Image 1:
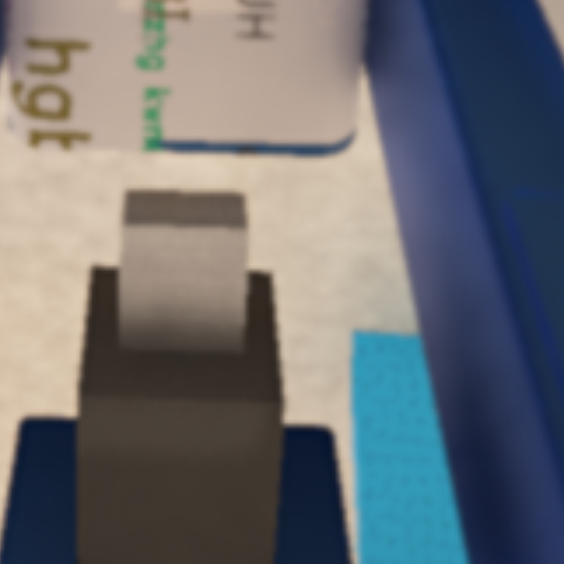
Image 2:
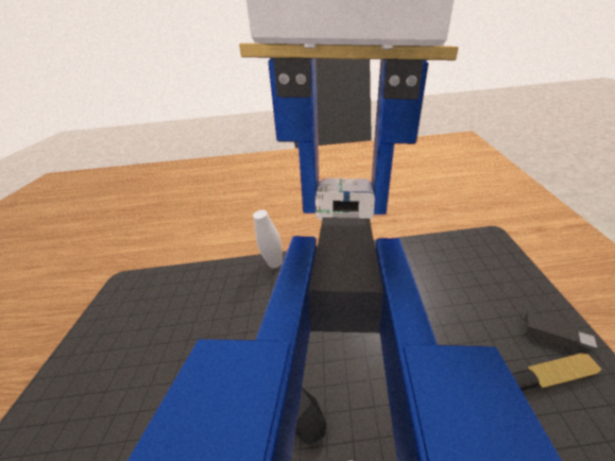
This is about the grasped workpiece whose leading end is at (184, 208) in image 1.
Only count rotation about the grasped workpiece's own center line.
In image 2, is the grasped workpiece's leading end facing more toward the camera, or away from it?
away
